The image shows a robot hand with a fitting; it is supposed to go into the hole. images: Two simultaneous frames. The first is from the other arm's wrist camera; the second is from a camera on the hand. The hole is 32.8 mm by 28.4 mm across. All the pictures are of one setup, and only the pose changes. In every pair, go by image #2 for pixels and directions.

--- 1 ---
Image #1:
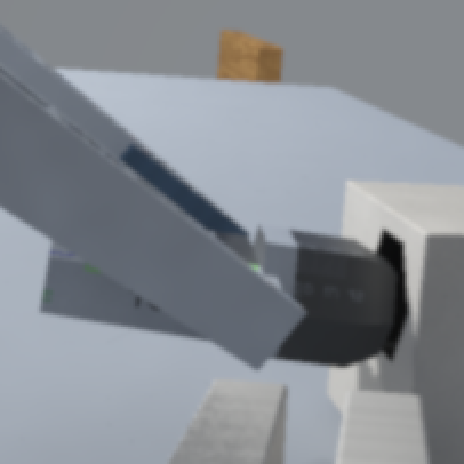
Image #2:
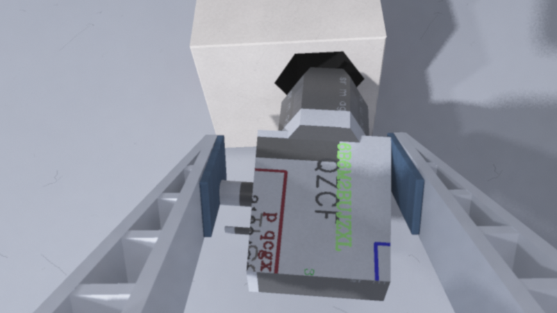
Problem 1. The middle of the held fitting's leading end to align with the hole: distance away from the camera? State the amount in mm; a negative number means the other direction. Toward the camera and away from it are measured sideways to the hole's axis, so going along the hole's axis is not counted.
-2.8
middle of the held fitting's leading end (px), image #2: [325, 89]
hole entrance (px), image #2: [319, 80]
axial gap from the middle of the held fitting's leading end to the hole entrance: 1.6 mm

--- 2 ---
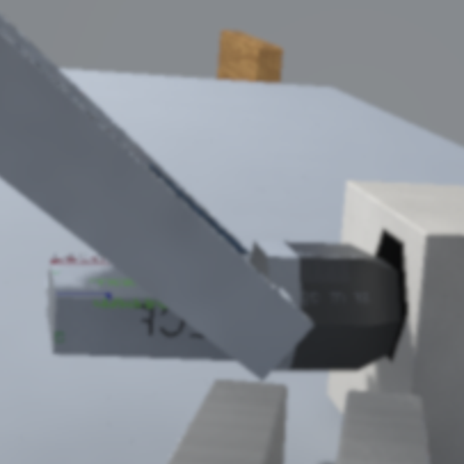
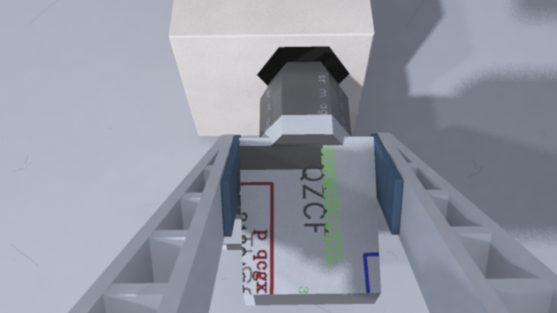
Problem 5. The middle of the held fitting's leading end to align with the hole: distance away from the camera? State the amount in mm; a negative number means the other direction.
-3.2
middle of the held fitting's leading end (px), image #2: [303, 80]
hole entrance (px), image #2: [303, 74]
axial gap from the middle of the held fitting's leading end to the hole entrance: 0.2 mm

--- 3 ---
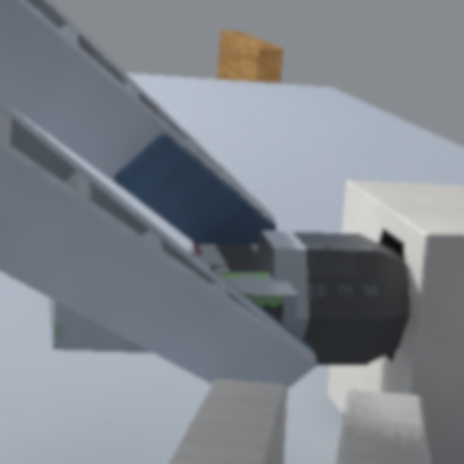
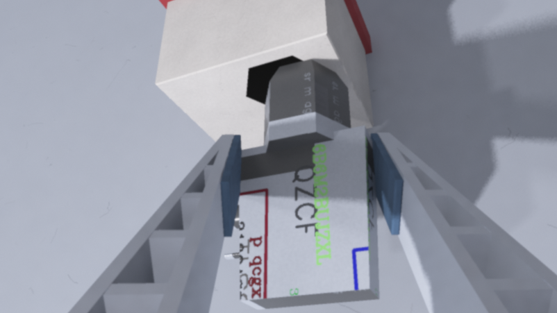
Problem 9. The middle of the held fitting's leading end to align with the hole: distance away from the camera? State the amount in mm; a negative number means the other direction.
3.5
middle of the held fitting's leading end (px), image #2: [304, 79]
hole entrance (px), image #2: [286, 85]
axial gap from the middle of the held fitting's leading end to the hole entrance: 0.3 mm

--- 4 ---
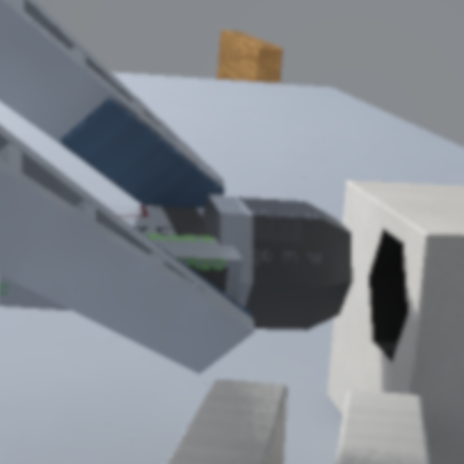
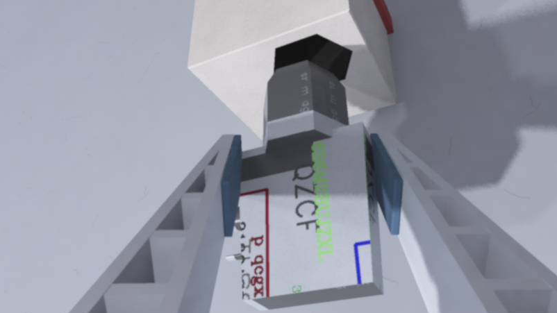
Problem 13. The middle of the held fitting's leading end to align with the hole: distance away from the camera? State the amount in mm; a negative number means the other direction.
4.9
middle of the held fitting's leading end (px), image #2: [302, 82]
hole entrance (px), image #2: [311, 64]
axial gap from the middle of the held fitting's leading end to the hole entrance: 12.0 mm
